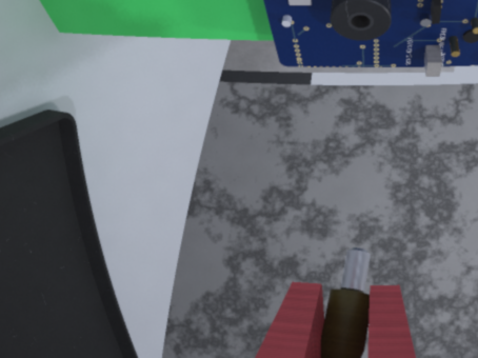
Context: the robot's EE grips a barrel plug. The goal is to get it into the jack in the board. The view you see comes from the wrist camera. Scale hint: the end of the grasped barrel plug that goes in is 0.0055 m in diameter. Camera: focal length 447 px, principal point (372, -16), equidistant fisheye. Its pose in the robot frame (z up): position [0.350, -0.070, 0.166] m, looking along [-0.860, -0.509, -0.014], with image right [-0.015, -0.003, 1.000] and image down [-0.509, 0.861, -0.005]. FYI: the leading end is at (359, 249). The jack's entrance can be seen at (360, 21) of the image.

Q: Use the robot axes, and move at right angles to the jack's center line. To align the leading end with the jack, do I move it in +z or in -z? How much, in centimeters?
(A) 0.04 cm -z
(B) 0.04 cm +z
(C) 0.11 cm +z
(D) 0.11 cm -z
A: D
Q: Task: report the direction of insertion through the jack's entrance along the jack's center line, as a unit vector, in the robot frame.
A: [-0.30, -0.95, 0.00]
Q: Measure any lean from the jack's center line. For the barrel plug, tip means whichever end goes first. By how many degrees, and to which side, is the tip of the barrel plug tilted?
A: 8° to the right
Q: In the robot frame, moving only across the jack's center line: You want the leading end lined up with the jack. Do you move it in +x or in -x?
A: +x
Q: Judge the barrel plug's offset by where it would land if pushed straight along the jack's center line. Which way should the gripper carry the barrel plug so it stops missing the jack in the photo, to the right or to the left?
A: It should carry it to the left.
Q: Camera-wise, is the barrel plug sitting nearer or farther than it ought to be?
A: farther
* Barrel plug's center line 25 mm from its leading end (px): (341, 350)
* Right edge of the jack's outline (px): (370, 21)
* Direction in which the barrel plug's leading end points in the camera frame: [0.14, -0.66, 0.73]
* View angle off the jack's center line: 47°
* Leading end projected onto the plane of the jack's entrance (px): (364, 29)
